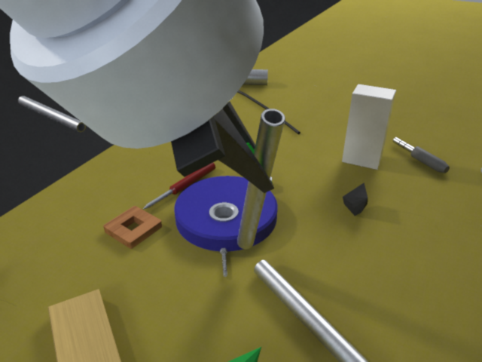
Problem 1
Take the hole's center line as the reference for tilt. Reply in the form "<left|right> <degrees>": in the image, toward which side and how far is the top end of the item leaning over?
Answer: right 5.6

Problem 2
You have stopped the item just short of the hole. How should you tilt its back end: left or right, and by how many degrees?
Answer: Left, 5.6°

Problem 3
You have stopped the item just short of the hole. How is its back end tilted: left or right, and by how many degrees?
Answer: Right, 5.6°

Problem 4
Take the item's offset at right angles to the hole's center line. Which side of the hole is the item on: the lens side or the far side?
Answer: the lens side

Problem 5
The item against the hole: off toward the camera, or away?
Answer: toward the camera

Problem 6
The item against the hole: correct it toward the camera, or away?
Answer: away

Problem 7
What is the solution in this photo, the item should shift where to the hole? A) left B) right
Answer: A

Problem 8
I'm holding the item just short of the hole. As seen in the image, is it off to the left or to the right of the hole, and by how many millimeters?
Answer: To the right, 16.6 mm

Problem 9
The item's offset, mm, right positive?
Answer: 16.6 mm

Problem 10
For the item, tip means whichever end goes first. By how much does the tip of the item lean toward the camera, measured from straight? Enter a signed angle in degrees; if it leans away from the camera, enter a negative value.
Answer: -18.6°

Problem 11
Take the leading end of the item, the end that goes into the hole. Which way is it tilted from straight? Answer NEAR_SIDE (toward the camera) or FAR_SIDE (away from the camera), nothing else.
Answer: FAR_SIDE

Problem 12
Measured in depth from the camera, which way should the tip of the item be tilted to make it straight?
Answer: Toward the camera
